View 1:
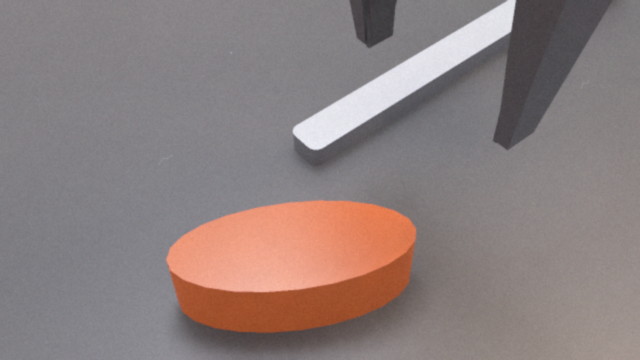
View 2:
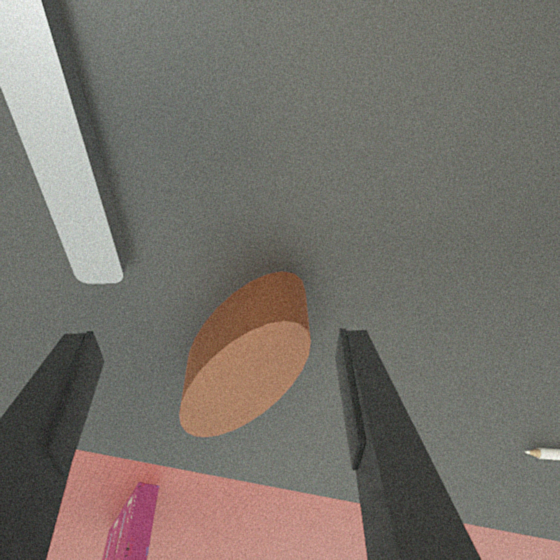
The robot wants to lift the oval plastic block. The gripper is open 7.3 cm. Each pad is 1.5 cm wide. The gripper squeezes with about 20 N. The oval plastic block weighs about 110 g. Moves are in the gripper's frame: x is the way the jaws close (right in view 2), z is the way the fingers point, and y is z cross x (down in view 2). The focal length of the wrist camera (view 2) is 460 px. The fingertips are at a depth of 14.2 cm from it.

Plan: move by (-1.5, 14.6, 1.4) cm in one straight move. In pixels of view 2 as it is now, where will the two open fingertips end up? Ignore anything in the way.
(144, 502) and (279, 499)

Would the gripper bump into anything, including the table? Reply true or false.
false

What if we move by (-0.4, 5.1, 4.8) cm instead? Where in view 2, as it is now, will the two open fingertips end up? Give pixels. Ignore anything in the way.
(146, 337) and (305, 335)

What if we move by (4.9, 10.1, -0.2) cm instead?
(262, 495) and (421, 491)
